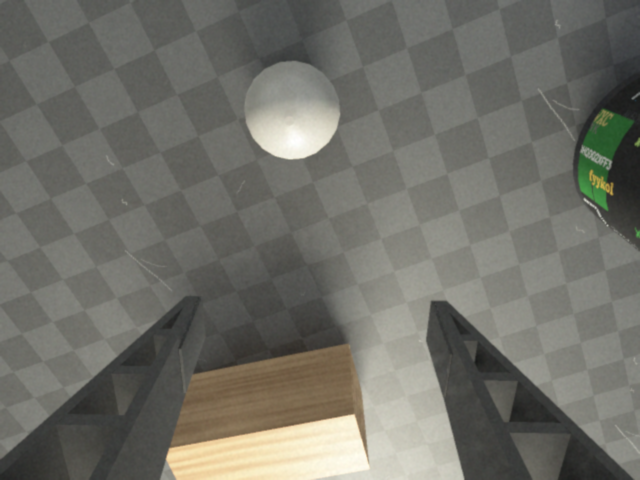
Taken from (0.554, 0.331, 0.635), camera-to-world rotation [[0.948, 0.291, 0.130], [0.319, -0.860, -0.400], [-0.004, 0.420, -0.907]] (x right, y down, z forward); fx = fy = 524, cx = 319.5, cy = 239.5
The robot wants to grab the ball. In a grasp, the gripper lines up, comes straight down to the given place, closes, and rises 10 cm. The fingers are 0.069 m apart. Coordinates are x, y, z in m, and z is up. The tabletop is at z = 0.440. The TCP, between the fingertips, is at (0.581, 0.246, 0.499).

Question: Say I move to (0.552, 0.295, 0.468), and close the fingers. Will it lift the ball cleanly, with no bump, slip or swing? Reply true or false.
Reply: false

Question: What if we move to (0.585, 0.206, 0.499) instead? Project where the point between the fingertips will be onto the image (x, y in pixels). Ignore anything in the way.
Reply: (288, 413)

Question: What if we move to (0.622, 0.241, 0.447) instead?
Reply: (407, 283)
